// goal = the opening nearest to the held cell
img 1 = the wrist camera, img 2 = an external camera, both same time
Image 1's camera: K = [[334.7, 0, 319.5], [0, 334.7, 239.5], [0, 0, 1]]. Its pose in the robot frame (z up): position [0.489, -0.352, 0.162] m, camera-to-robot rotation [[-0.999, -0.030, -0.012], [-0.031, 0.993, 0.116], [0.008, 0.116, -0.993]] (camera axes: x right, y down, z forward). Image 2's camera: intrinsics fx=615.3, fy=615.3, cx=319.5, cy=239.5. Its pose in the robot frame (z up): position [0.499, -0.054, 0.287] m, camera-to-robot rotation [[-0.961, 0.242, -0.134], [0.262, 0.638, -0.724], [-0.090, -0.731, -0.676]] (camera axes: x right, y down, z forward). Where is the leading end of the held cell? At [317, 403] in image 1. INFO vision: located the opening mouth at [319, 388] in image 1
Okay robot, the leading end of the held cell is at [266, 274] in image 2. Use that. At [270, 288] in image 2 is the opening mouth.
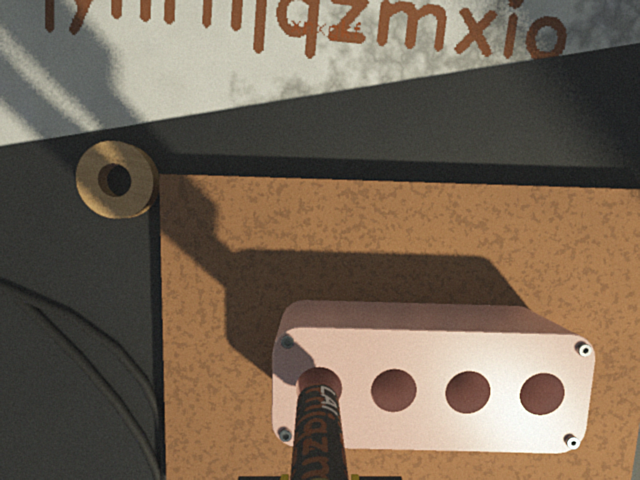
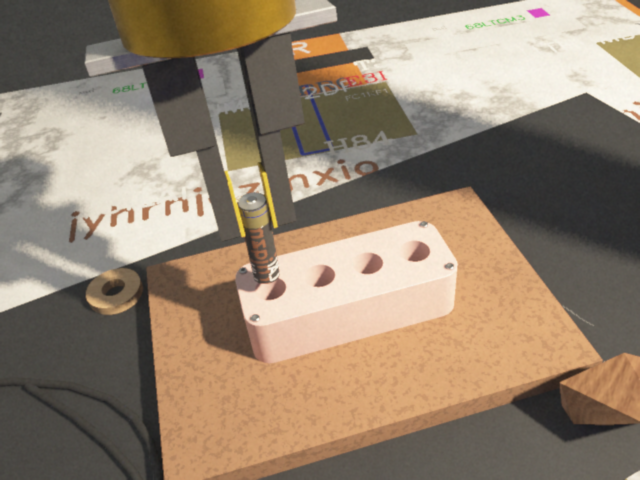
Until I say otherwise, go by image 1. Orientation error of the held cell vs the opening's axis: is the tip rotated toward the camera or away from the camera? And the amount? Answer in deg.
0 degrees
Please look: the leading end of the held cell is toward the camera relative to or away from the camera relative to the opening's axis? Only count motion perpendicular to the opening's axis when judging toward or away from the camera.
toward
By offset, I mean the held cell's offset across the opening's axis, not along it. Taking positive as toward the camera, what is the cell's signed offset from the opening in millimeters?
+0.8 mm
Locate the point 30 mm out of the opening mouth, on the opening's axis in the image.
[319, 449]
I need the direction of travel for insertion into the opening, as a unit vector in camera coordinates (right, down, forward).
[-0.01, -0.12, 0.99]
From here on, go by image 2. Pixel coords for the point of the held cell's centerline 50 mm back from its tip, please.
[251, 200]
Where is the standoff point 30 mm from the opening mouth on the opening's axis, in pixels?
[262, 248]
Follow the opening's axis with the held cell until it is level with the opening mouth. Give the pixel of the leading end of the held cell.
[269, 287]
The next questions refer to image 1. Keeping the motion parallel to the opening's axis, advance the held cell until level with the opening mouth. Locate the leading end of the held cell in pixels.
[317, 386]
